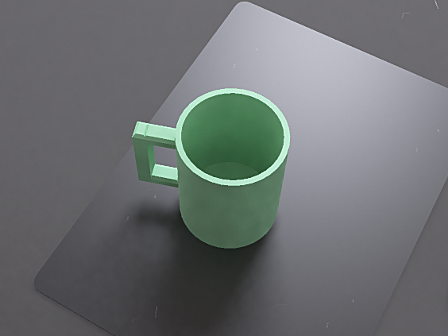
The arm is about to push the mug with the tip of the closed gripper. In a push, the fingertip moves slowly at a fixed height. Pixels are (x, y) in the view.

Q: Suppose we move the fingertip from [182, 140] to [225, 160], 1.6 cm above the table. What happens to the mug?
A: It slides, and turns clockwise by about 10° (seen from above).
